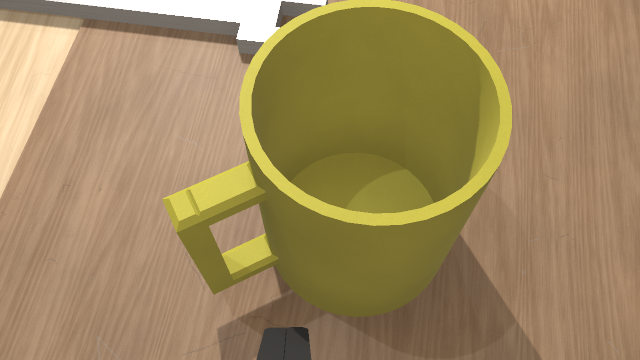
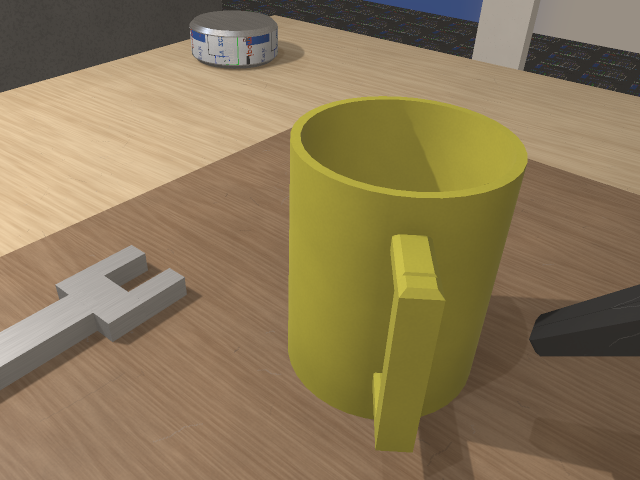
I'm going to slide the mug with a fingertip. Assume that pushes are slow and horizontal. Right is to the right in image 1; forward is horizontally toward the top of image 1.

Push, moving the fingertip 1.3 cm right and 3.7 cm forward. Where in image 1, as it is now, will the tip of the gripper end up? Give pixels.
(329, 222)

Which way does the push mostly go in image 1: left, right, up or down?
up

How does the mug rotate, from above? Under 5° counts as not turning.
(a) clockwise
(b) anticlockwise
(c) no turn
c

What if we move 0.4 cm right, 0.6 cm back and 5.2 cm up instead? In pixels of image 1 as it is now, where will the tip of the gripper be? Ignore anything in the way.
(291, 312)

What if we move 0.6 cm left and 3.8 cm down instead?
(275, 355)
